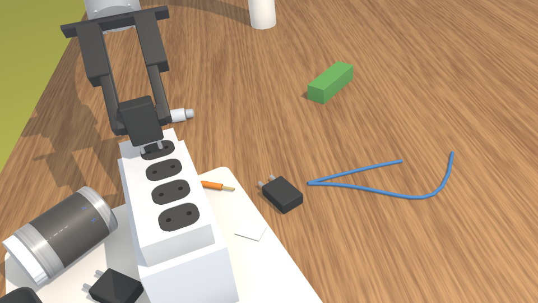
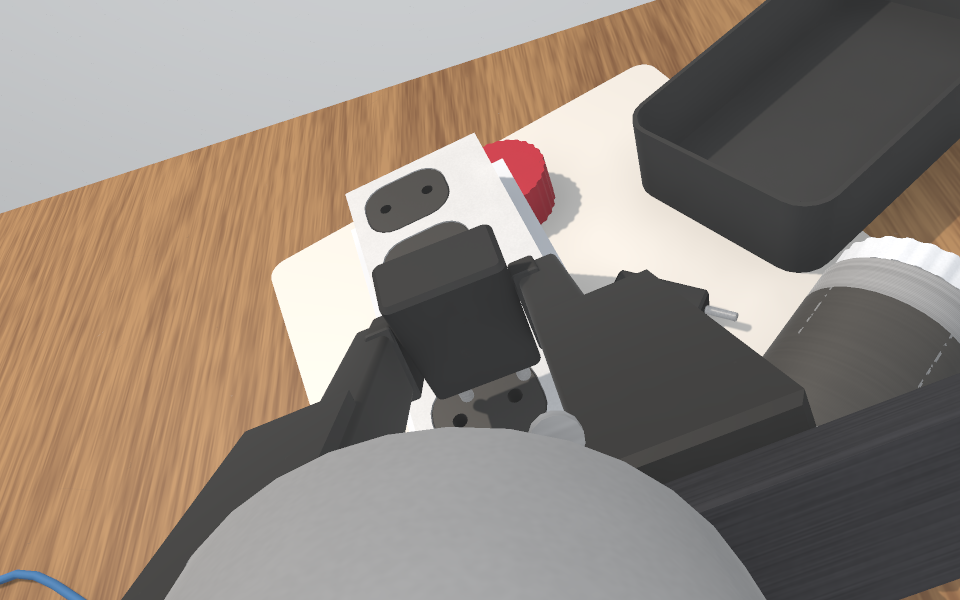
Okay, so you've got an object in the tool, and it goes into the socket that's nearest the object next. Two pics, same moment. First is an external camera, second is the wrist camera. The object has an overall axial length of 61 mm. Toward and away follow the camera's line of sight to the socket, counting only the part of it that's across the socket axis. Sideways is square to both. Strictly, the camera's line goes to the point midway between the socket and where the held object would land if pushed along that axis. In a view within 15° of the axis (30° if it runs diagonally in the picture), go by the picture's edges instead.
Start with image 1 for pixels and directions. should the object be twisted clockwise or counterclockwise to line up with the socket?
counterclockwise
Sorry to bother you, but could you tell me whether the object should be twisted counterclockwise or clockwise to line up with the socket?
Counterclockwise
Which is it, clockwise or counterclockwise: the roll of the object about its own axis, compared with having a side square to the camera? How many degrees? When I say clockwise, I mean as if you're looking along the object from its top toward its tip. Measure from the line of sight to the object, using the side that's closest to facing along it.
clockwise, 6°
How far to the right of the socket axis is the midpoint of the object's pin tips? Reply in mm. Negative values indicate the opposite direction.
-5.4
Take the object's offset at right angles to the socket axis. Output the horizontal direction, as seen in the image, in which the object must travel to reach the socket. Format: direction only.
right
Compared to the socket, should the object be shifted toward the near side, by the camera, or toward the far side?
Toward the far side, 3.7 mm.
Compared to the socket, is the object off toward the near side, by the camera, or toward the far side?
Toward the near side, 3.7 mm.
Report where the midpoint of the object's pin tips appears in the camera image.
[152, 150]
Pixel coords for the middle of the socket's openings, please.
[157, 149]
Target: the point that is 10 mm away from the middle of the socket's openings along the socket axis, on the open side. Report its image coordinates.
[155, 142]
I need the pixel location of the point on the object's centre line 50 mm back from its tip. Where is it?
[138, 111]
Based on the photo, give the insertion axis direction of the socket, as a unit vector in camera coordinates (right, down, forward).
[0.08, 0.77, 0.63]
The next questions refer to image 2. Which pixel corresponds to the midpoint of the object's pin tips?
[496, 386]
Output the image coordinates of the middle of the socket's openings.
[487, 408]
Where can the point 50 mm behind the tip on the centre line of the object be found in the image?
[448, 292]
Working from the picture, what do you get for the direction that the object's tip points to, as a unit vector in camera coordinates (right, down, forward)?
[0.27, 0.58, 0.77]
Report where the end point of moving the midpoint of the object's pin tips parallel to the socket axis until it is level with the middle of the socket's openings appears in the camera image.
[499, 391]
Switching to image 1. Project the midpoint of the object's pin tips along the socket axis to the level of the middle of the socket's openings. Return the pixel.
[153, 153]
